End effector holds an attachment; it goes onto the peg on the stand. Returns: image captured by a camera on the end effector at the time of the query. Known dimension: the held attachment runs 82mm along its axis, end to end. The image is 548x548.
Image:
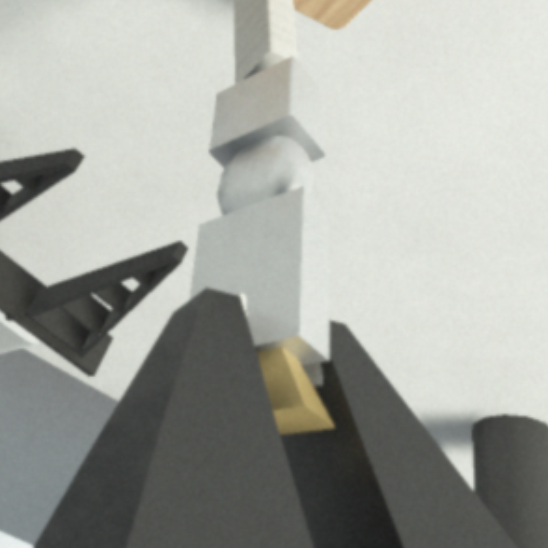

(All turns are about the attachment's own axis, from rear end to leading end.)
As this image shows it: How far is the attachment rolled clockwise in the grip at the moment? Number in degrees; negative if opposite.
21
